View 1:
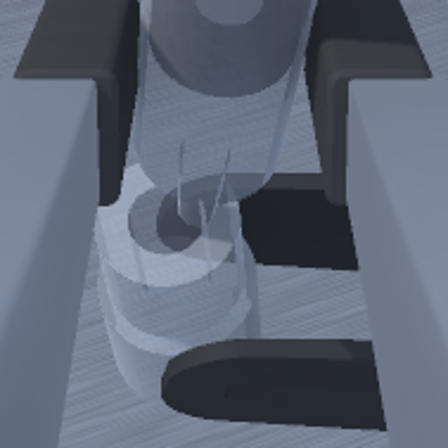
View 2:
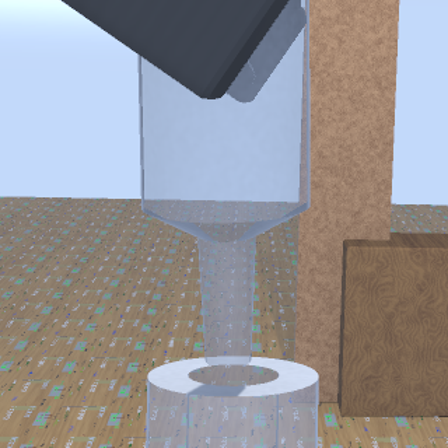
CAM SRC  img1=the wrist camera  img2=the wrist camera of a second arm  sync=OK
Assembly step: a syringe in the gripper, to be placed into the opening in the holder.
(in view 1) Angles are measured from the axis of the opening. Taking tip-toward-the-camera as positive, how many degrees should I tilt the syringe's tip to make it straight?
2 degrees
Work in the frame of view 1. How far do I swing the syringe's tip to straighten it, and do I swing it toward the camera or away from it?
2°, toward the camera
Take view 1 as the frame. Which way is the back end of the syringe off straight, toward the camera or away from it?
Toward the camera, by 2°.
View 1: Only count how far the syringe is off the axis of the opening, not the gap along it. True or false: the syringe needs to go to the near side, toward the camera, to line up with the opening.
False
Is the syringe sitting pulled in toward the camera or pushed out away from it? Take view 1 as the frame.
Pulled in toward the camera, 0.7 mm.
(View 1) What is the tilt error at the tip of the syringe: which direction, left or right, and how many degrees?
Left, 8°
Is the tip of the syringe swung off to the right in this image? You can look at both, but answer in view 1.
No.
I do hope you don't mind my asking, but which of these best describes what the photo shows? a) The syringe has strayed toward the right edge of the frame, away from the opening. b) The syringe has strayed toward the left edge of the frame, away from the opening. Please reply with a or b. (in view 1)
a
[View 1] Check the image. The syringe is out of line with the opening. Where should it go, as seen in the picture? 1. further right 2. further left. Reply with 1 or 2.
2
